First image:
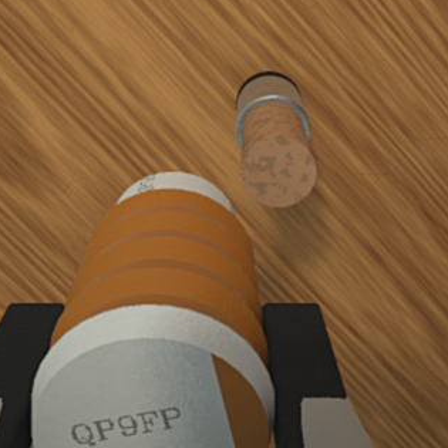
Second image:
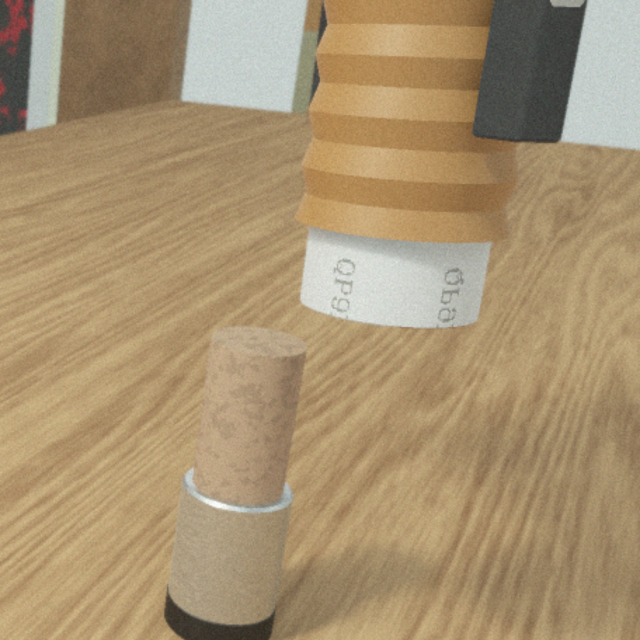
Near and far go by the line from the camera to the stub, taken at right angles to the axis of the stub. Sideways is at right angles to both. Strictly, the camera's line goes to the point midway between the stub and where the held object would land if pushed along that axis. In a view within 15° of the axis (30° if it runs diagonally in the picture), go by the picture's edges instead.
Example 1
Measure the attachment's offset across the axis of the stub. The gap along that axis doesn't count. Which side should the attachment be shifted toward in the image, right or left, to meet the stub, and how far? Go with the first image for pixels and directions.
Right, 21 mm

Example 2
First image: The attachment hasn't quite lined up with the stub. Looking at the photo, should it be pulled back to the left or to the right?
It should be pulled back to the right.

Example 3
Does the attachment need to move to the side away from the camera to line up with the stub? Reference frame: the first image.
No

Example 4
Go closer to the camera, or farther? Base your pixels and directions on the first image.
Closer.

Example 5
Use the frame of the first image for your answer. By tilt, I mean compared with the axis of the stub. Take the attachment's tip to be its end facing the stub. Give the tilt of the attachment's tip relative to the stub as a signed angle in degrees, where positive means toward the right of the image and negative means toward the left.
-4°
